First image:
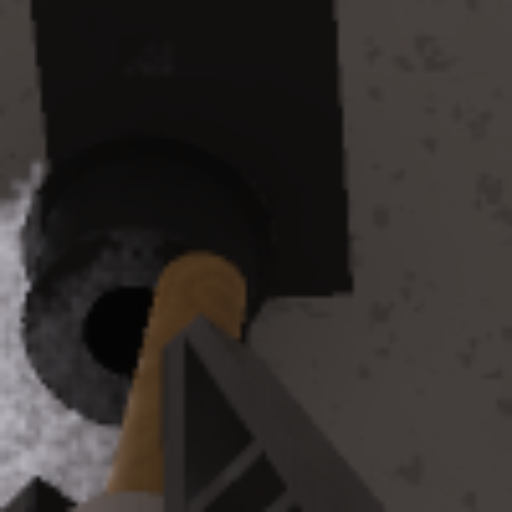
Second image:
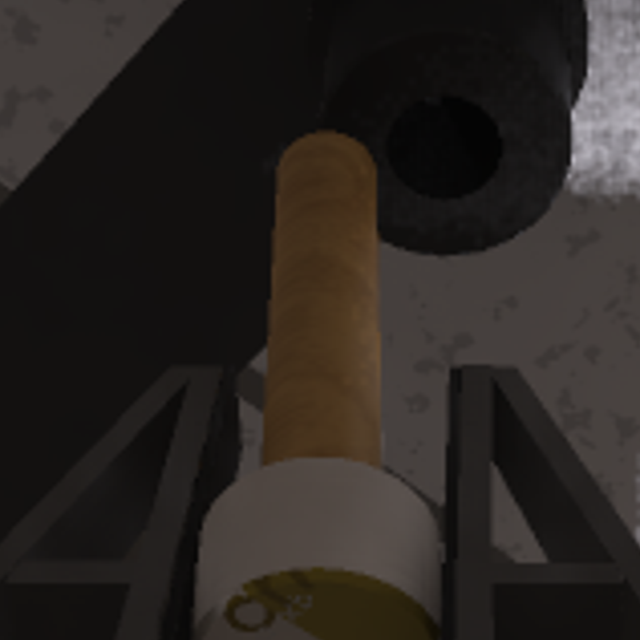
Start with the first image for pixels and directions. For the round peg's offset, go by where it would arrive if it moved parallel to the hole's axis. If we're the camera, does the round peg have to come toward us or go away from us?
away from us
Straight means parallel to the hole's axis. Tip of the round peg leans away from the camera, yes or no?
No
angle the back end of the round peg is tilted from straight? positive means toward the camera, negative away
-2°
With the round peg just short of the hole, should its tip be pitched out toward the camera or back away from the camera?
Back away from the camera
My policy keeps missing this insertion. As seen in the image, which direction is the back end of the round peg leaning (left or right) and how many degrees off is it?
Left, 2 degrees
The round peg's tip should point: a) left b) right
a
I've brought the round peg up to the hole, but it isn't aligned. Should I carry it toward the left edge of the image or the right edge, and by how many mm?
The left edge, 5 mm
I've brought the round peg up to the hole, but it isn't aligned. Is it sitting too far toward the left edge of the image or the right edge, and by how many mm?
The right edge, 5 mm
